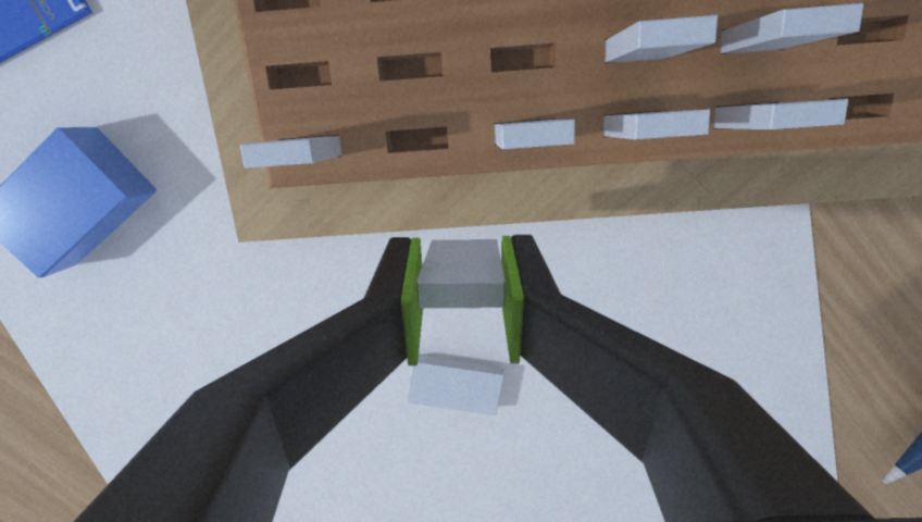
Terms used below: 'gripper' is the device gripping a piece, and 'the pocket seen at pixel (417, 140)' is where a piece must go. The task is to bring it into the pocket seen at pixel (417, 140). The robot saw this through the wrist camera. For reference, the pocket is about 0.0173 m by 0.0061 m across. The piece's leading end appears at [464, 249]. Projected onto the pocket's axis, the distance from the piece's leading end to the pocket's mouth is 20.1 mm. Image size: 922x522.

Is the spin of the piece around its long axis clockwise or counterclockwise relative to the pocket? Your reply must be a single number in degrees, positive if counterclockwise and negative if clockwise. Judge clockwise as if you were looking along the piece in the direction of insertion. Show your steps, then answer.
Across its tip, its midline runs from [432, 249] to [497, 249]
Matched to the pocket, that would run from [432, 251] to [497, 247]
So it's rolled about 3° clockwise
So: -3

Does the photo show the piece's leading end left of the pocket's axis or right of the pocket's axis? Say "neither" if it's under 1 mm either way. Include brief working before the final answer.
Tip at [464, 249], pocket at [417, 140]
Gap along the axis ≈ 20.1 mm
Pushed straight in, it lands at [464, 231]
Its miss has a component of 46.5 px right
Scale that way ≈ 3.45 px/mm
Offset = 46.5 / 3.45 = 13.5 mm
So: Right

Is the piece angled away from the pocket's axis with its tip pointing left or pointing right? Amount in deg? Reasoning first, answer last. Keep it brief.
Tip at [464, 249]
30 mm back along its center line: [461, 290]
If it were straight, that would be at [464, 290]
The difference has a component of 2.9 px left
At about 5.15 px/mm, that's 2.9 / 5.15 = 0.6 mm
Its back end leans asin(0.6 / 30) = 1° that way, so its tip points right
So: Right, 1°

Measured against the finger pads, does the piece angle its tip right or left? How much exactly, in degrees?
Right, 2°

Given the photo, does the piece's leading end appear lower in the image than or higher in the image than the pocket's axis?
Lower

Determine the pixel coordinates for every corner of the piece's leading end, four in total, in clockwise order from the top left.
[431, 239], [497, 238], [497, 259], [432, 260]

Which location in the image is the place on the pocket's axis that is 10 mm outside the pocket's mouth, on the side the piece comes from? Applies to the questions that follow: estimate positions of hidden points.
[413, 141]
